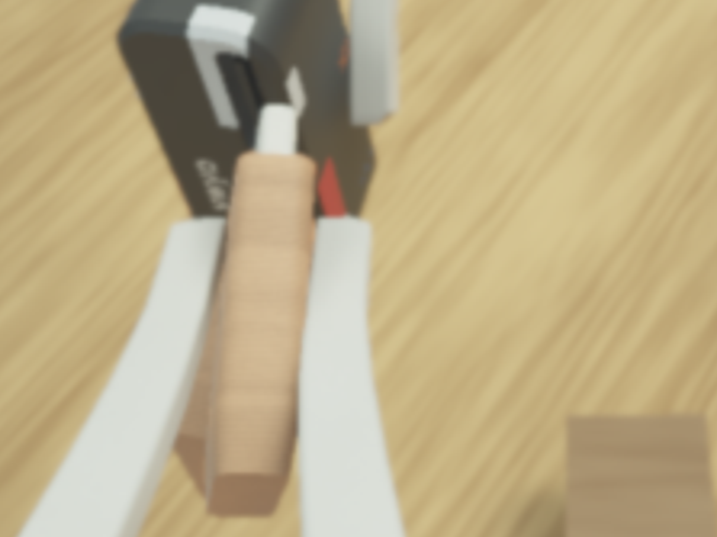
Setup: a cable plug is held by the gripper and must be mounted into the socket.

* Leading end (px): (272, 146)
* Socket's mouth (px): (250, 110)
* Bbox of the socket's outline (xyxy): [218, 54, 279, 162]
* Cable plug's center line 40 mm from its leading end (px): (250, 443)
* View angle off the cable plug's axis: 64°
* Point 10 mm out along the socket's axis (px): (226, 167)
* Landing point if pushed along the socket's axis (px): (283, 120)
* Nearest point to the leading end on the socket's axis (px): (239, 137)
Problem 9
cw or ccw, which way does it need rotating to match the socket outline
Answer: ccw
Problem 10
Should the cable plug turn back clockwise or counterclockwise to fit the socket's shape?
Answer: counterclockwise
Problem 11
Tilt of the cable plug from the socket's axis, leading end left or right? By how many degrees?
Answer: Left, 16°
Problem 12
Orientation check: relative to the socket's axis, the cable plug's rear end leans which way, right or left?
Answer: Right
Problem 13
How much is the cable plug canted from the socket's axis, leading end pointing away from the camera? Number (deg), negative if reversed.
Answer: -4
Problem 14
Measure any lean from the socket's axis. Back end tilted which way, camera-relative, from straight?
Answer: Away from the camera.
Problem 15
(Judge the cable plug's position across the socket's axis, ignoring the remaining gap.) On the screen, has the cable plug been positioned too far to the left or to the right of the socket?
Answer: It has been positioned too far to the right.
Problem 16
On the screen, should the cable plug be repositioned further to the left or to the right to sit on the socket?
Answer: It should be repositioned further to the left.
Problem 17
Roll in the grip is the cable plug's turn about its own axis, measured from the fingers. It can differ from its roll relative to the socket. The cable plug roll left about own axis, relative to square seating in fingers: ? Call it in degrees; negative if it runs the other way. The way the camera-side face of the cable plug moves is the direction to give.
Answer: -11
